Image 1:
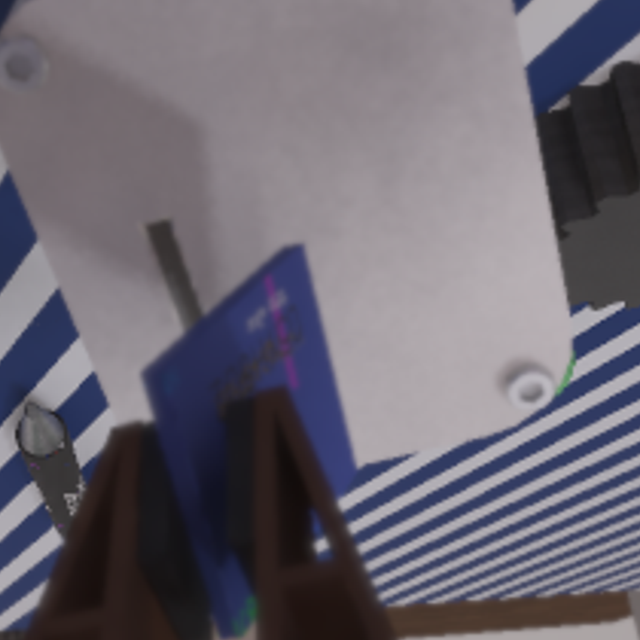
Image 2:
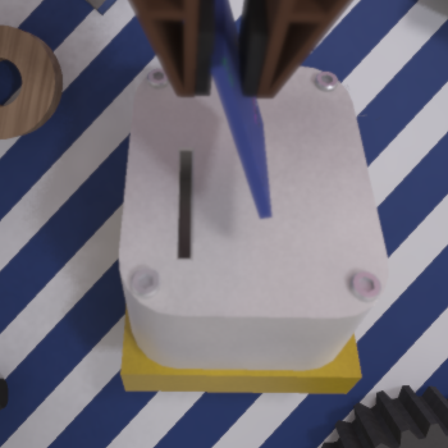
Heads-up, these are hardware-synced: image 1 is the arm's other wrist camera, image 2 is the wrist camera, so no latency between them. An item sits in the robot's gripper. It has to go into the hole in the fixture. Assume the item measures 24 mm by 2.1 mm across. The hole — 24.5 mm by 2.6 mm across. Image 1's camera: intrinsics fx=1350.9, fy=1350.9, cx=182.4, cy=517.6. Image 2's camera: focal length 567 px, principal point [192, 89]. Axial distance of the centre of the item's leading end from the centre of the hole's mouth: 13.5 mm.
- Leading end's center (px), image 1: [322, 361]
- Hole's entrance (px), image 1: [193, 324]
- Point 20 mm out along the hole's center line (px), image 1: [181, 426]
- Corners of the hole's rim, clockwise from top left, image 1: [144, 227], [167, 220], [237, 413], [215, 418]
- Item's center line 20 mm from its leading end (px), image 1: [247, 448]
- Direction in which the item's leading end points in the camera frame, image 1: [0.41, -0.46, 0.79]
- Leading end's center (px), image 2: [261, 167]
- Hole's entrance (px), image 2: [185, 199]
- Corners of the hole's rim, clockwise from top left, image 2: [180, 149], [192, 149], [191, 257], [177, 257]
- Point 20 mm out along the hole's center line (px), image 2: [186, 143]
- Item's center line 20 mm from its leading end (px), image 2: [236, 83]
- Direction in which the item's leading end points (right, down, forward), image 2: [0.28, 0.77, 0.58]
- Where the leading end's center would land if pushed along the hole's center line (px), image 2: [254, 203]
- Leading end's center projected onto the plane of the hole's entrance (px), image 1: [320, 296]
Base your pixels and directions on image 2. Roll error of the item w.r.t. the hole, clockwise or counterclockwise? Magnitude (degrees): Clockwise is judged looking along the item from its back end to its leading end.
0°
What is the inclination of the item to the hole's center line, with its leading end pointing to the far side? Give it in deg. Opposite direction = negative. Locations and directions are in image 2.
-11
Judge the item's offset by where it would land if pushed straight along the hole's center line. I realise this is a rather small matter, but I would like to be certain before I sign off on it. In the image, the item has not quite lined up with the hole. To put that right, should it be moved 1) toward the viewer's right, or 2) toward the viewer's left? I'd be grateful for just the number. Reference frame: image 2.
2
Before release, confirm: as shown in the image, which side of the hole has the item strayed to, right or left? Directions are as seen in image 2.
Right
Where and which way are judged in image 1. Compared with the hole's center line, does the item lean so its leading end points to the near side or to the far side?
Far side
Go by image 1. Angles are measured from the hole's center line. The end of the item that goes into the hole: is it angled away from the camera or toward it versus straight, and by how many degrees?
Away from the camera, 7°
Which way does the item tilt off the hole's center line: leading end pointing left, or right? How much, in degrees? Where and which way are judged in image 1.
20° right
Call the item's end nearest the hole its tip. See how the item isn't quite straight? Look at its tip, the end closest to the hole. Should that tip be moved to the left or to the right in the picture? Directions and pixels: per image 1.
Left
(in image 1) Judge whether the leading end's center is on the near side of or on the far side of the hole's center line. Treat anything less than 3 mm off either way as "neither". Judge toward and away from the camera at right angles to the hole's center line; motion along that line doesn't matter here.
Near side
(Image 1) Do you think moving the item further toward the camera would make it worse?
Yes
